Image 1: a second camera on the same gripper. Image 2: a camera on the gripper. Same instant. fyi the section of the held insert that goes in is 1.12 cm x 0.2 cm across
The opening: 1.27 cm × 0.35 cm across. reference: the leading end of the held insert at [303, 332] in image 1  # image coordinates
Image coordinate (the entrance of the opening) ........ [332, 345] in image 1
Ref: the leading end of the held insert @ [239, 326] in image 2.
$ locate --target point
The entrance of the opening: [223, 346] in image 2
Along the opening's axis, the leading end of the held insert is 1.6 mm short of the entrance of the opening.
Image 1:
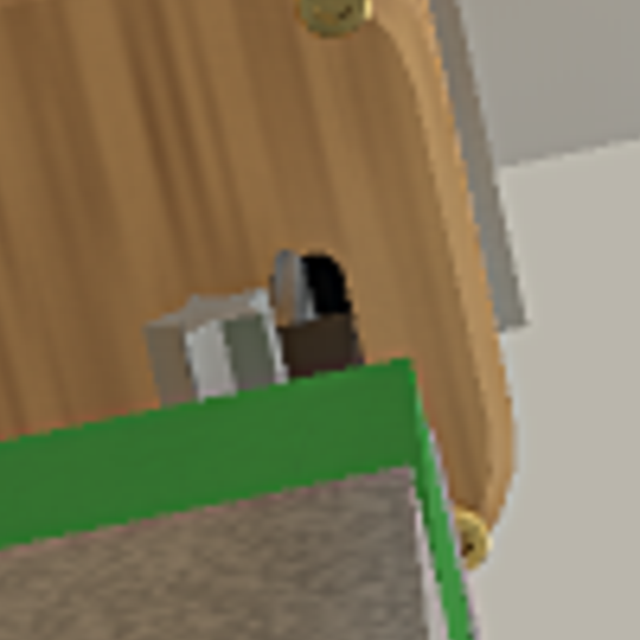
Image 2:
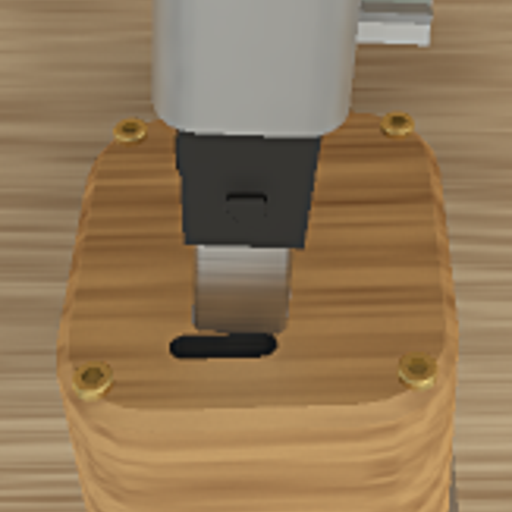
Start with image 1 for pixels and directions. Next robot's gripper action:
Tilt the held insert's back end 5 degrees farther from the camera, pivoting on its leading end. Move the held insert 1.8 mm right and 1.7 mm farther from the camera. Then push it straight in.
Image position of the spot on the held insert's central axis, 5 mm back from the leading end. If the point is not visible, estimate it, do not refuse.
[302, 358]
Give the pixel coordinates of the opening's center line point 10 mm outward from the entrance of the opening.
[335, 412]
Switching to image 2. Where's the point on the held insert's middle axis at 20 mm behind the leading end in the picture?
[246, 205]
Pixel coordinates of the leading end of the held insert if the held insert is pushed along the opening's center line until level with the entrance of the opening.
[240, 335]
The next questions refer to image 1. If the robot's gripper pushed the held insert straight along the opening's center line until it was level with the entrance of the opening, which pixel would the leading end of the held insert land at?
[302, 322]
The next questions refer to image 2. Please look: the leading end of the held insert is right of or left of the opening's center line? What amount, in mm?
2.1 mm right
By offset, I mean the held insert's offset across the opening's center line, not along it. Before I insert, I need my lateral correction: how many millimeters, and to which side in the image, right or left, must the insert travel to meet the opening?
2.1 mm, left
